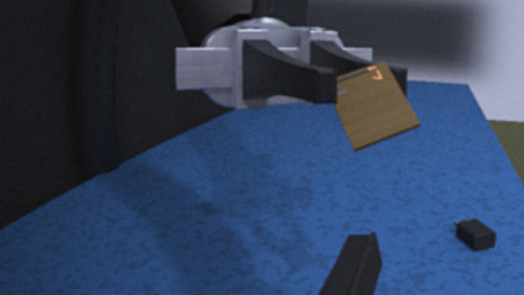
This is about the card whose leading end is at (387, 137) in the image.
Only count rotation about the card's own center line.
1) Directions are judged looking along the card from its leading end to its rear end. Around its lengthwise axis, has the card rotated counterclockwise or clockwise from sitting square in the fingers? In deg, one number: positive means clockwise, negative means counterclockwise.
-24
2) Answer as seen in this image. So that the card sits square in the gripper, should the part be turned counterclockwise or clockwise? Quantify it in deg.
24° clockwise
